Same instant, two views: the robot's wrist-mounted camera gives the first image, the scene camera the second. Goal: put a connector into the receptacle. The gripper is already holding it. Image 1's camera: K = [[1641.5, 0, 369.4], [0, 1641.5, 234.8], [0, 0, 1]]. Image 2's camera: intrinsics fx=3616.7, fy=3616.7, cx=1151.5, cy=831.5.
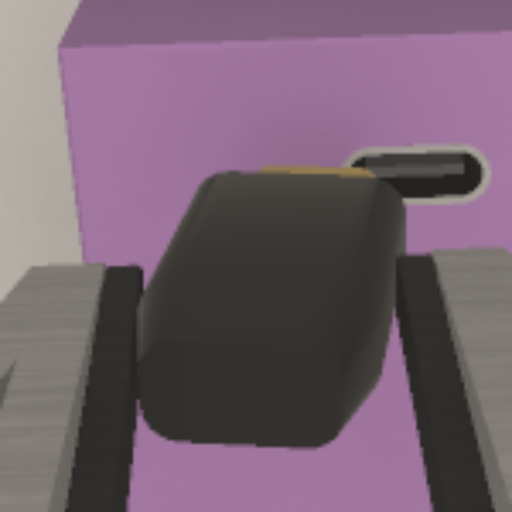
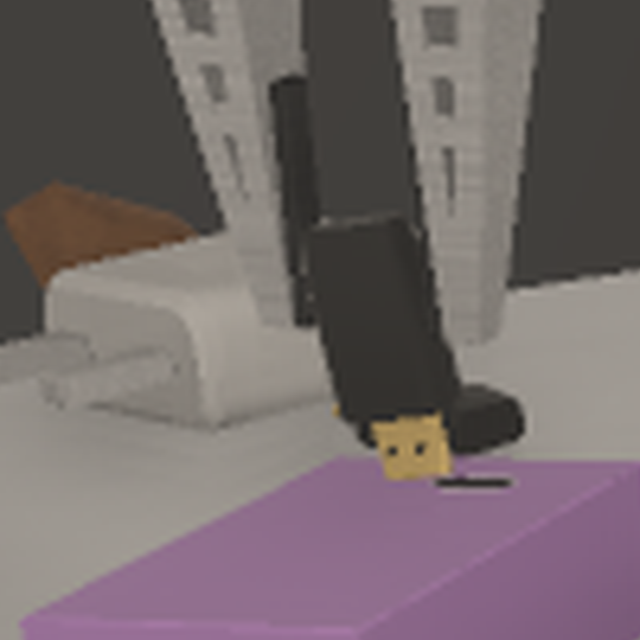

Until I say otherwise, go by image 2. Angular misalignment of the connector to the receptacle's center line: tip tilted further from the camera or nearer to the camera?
nearer
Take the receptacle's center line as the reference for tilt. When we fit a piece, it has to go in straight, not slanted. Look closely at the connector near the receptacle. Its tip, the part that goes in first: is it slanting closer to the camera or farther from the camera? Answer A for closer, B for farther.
A
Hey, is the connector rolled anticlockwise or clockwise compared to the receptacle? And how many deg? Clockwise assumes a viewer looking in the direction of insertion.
clockwise, 1°
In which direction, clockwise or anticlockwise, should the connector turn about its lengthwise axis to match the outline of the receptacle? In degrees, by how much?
anticlockwise, 1°
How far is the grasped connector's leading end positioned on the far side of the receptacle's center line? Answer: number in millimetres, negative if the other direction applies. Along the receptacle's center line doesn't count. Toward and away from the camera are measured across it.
3.6
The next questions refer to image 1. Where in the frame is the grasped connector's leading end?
(316, 182)
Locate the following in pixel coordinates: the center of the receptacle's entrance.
(415, 175)
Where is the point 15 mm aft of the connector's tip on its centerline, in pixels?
(280, 282)
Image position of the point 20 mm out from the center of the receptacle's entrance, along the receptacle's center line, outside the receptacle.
(427, 315)
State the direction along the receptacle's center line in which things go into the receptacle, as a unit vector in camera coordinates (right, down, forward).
[-0.01, -0.42, 0.91]
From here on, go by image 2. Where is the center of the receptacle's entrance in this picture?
(474, 482)
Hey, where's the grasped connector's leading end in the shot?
(420, 476)
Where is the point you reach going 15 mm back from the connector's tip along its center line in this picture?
(385, 341)
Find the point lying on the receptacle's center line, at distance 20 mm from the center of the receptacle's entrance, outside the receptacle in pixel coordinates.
(446, 300)
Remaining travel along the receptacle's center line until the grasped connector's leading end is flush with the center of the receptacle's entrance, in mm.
0.6 mm
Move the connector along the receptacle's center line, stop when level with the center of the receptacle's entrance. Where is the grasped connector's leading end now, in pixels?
(421, 481)
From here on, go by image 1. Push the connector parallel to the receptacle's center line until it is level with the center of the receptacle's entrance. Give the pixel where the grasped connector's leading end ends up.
(316, 178)
